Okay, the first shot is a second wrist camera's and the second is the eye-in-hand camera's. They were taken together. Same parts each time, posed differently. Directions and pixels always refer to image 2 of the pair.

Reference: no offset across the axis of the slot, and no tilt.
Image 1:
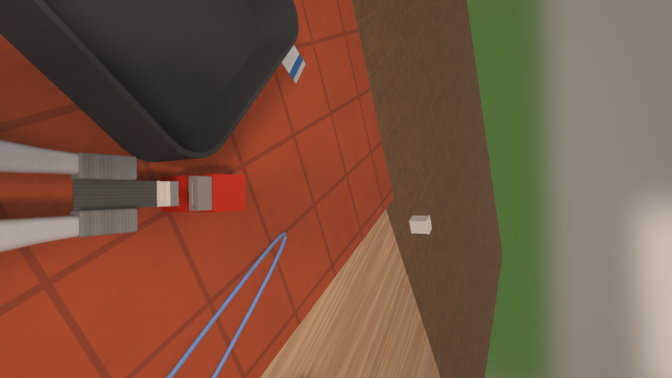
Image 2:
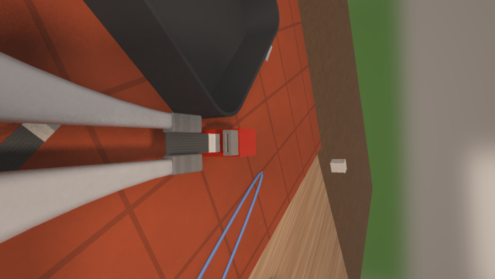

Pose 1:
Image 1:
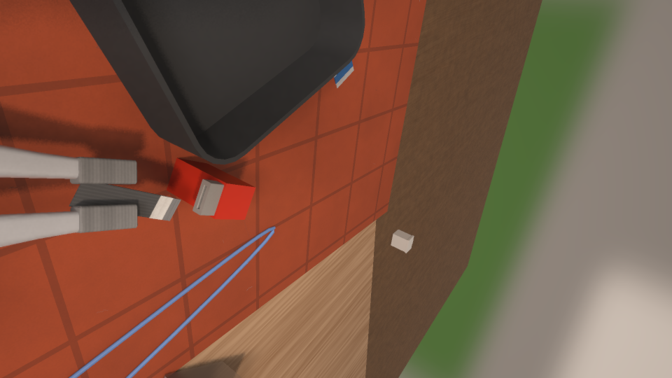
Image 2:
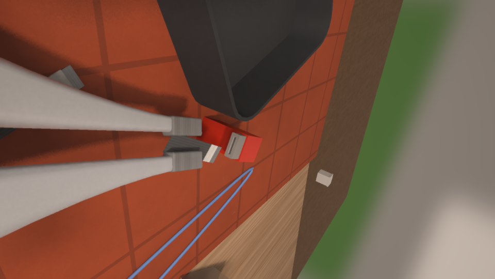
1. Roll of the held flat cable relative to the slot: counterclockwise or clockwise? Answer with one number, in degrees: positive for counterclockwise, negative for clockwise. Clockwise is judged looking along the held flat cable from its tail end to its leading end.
-7
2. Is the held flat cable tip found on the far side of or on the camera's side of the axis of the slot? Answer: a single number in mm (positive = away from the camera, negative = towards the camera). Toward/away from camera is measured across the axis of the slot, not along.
2
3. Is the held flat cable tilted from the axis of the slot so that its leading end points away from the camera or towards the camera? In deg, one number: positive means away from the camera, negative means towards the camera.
2
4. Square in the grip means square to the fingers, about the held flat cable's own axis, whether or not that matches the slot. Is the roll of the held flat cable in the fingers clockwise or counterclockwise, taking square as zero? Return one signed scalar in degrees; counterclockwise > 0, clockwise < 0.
-29
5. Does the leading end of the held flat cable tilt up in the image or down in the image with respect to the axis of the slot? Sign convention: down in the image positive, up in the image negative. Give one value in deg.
6
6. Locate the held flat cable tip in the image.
(216, 155)
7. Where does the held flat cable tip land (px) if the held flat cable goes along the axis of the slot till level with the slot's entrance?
(227, 155)

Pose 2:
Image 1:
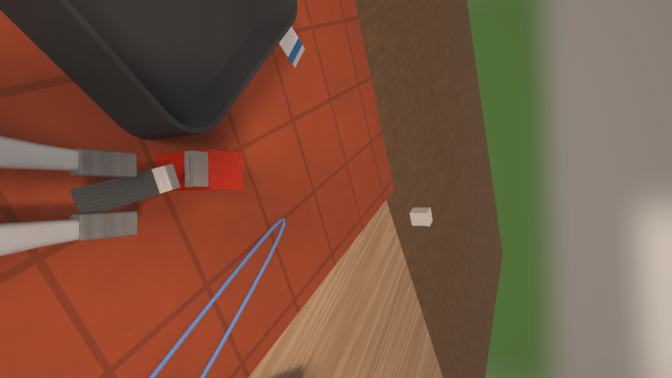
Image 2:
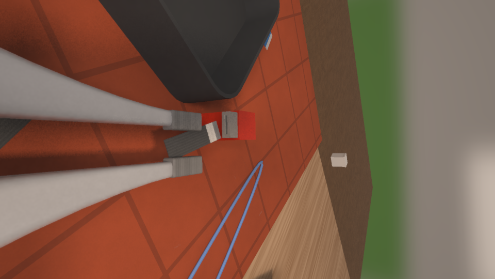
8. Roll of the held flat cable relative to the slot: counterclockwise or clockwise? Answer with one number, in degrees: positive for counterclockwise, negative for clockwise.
6
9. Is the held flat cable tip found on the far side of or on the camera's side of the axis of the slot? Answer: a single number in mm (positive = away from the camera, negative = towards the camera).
2
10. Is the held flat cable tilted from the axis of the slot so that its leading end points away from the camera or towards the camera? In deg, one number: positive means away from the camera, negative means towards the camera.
2
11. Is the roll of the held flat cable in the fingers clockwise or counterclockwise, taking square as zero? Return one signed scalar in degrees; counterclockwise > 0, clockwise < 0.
6
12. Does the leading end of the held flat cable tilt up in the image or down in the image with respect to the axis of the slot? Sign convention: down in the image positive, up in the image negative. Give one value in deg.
-16
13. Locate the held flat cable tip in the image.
(218, 129)
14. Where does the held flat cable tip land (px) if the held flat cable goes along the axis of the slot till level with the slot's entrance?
(223, 129)
